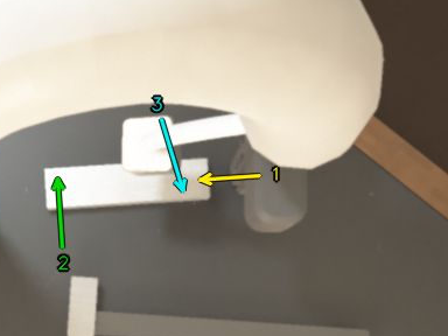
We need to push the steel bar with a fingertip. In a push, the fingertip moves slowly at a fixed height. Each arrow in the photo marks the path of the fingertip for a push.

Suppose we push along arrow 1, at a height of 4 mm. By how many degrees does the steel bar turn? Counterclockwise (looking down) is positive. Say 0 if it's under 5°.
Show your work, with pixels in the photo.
The push goes from (259, 175) to (200, 179).
In the photo, it goes mostly left.
The center of mass is at (126, 184).
The push's line passes through the center of mass.
Pushing left, through the center of mass, slides it with almost no turn.
Answer: 0
